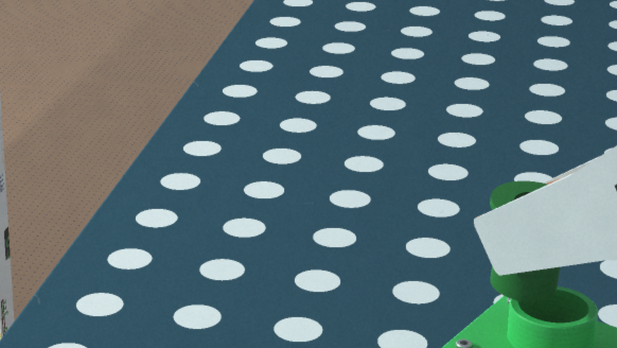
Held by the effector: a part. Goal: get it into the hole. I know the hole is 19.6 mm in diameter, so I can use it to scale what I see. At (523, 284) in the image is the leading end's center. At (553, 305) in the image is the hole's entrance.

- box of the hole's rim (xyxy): [518, 288, 589, 322]
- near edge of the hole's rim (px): (552, 322)
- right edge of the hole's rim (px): (589, 309)
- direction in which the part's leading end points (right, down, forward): [-0.05, 0.91, 0.42]
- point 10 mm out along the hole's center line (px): (556, 274)
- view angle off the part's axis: 59°
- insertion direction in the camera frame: [0.01, 0.93, 0.36]
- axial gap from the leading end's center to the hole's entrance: 2.7 mm
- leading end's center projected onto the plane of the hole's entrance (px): (522, 292)

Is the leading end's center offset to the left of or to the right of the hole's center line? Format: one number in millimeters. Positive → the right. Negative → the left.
-8.9

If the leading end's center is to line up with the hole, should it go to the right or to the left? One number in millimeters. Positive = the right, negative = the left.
8.9

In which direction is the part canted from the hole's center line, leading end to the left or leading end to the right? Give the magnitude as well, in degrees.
4° left

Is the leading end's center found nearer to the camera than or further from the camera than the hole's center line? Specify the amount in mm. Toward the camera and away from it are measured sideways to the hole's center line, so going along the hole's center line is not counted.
5.8 mm further

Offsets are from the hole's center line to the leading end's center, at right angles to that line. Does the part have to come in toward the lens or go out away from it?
in

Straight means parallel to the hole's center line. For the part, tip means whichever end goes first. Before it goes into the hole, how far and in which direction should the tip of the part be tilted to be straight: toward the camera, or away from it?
3° toward the camera
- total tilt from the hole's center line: 5°
